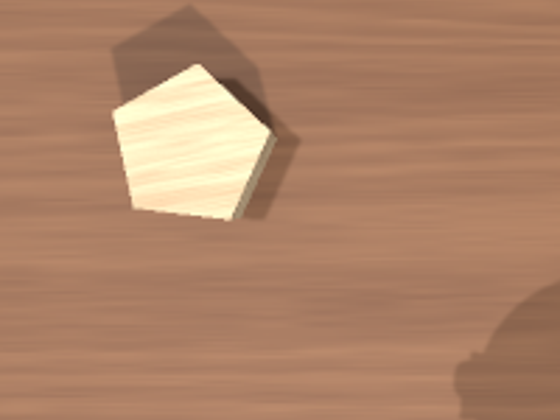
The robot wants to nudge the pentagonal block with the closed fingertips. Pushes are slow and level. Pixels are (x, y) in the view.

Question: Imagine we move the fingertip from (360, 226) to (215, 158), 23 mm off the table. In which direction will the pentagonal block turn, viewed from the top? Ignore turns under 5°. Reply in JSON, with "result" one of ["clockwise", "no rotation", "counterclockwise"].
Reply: {"result": "no rotation"}
